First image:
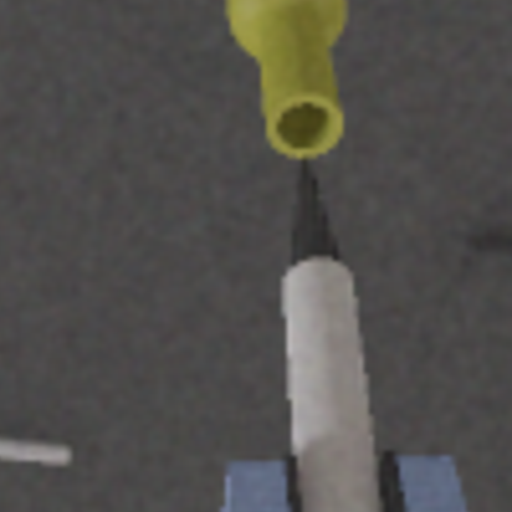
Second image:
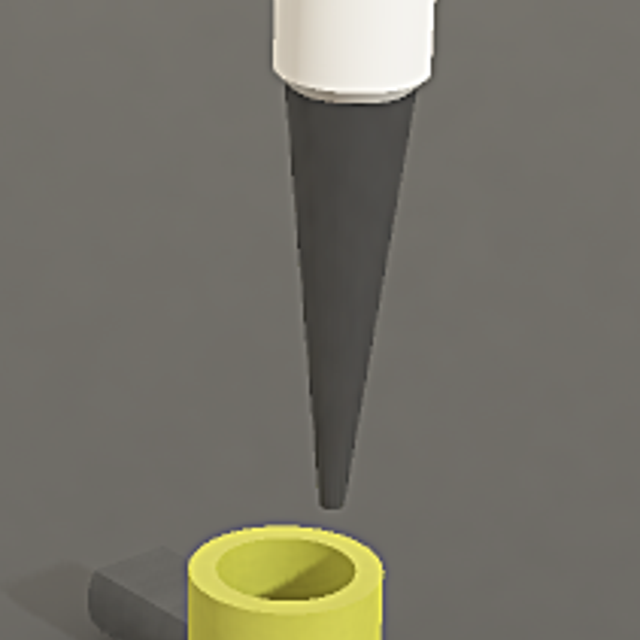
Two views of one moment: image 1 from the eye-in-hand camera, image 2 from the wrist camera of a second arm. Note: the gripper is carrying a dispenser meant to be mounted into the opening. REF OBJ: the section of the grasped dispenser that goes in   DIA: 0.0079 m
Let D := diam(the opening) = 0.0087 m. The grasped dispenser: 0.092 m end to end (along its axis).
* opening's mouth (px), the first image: [304, 126]
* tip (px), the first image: [304, 159]
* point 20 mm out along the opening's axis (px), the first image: [316, 205]
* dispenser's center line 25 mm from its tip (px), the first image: [316, 265]
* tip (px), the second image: [331, 504]
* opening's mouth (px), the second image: [285, 568]
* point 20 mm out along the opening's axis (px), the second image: [292, 269]
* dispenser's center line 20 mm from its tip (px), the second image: [345, 205]
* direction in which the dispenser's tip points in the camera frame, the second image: [-0.02, 0.92, 0.39]
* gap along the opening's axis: 3.0 mm
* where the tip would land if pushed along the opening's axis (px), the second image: [330, 547]
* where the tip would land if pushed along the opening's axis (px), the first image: [303, 148]
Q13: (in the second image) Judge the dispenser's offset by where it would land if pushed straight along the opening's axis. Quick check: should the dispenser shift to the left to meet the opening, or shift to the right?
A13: It should shift to the left.
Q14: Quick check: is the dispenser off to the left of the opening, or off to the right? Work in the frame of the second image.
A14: It's off to the right.
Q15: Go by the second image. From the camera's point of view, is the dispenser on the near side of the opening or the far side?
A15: The far side.
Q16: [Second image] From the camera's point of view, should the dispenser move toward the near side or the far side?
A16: Toward the near side.
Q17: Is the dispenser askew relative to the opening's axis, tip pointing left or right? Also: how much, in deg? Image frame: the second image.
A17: left, 1°
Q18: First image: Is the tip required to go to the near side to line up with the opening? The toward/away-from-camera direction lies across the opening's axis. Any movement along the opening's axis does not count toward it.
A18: yes
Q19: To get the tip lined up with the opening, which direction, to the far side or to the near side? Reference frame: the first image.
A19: near side
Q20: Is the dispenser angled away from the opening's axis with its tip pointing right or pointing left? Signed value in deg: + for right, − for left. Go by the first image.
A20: 1
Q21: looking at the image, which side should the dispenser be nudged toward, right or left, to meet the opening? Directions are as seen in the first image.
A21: right
